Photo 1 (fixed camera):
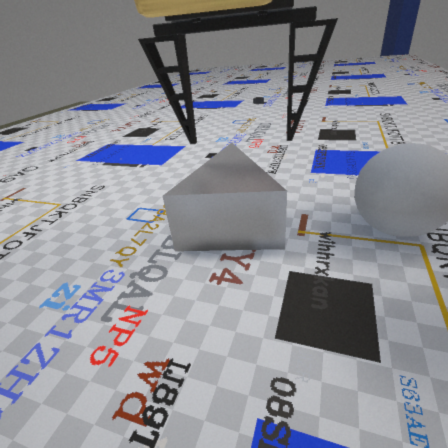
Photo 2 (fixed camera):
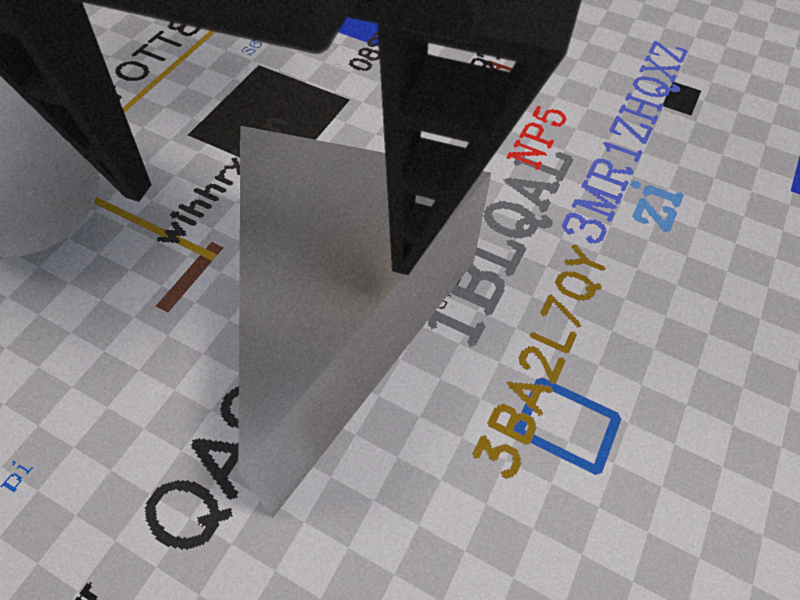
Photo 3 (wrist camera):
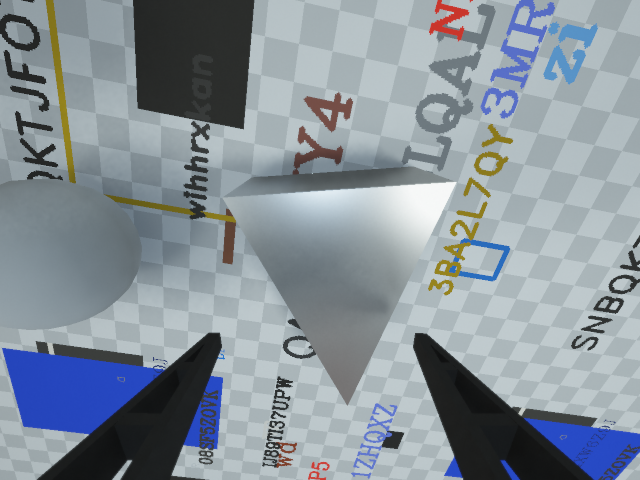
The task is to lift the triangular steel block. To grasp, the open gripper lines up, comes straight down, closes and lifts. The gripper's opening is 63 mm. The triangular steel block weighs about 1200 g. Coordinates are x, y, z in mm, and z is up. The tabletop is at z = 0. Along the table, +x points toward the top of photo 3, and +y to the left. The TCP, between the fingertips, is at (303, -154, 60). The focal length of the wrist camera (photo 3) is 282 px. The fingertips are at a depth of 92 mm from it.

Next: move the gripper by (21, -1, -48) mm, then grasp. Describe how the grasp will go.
A finger hits the triangular steel block on the way in.

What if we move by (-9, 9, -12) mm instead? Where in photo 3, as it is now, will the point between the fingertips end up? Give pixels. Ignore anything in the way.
(294, 335)

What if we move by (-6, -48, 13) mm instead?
(480, 388)
